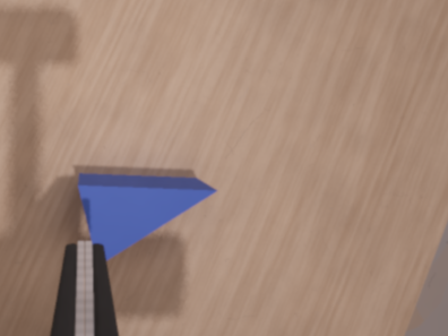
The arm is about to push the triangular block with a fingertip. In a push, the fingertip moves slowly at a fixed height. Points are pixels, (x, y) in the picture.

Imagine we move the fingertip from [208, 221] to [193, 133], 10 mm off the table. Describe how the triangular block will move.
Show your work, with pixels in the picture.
In the picture, it goes mostly up.
The center of mass is at [127, 204].
The push's line passes right of the center of mass.
Pushing up, right of the center of mass, turns it counterclockwise.
Answer: It slides, and turns counterclockwise by about 30° (seen from above).
